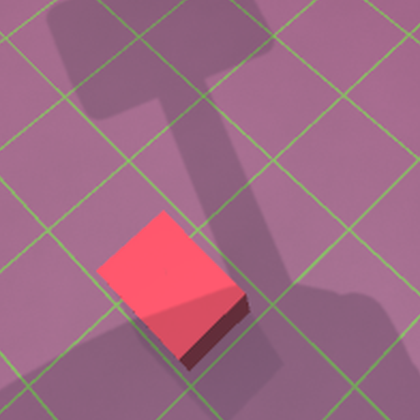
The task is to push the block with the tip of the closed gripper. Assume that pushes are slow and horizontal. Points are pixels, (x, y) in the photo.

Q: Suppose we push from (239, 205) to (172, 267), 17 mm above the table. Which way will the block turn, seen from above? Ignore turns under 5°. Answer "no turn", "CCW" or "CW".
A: CCW
